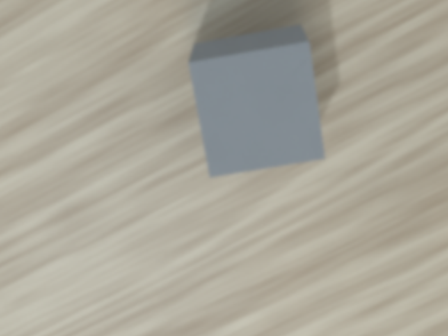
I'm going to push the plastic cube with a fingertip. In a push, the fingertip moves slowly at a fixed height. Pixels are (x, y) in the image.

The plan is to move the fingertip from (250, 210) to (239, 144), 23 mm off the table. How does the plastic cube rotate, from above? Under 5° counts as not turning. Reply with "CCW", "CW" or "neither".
CW
